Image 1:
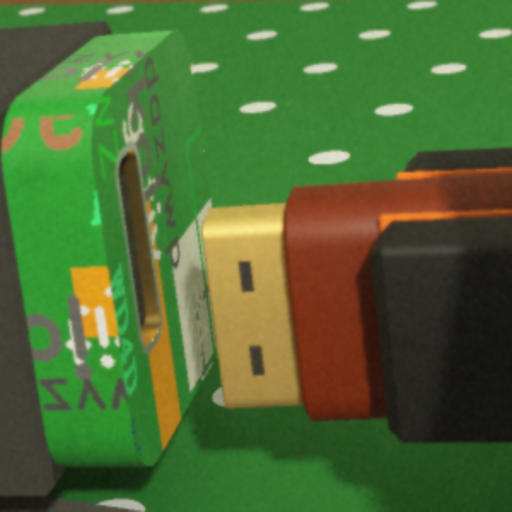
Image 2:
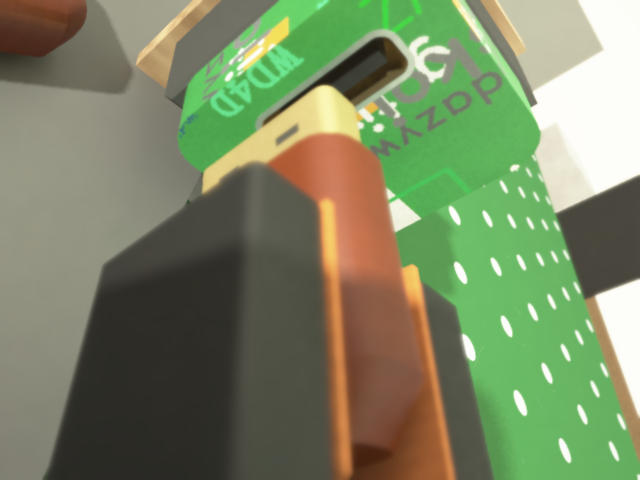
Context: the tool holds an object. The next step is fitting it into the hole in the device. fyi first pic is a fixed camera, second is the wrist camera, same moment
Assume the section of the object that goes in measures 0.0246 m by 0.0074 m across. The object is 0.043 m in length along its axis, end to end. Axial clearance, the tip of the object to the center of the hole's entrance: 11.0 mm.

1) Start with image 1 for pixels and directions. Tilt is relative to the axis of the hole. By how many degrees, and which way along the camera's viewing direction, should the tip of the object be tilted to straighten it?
4° away from the camera
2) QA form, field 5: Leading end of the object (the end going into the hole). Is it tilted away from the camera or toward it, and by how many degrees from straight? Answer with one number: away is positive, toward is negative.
-4°
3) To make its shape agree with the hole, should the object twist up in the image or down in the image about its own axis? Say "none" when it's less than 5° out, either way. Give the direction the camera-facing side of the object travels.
none
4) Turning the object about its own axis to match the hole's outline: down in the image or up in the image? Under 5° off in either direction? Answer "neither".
neither
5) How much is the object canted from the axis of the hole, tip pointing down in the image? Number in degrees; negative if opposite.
1
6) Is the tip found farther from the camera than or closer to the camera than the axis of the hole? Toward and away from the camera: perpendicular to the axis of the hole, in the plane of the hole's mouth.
Closer
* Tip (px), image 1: (217, 308)
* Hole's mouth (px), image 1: (139, 247)
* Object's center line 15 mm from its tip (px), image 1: (338, 302)
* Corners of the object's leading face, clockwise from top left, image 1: (210, 203), (234, 387), (225, 414), (199, 224)
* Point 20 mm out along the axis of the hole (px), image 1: (292, 241)
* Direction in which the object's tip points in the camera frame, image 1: [-0.98, 0.08, 0.17]
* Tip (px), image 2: (275, 144)
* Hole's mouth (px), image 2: (331, 97)
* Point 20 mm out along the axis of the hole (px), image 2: (339, 192)
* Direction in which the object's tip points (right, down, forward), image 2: [-0.08, -0.80, 0.59]
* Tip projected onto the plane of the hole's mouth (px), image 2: (276, 96)
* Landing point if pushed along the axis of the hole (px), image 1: (132, 311)
